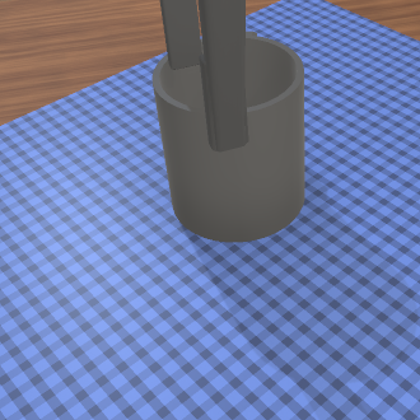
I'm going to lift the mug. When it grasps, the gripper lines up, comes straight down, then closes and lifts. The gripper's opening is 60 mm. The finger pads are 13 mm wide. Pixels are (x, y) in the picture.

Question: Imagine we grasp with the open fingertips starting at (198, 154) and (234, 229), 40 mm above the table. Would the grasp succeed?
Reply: Yes
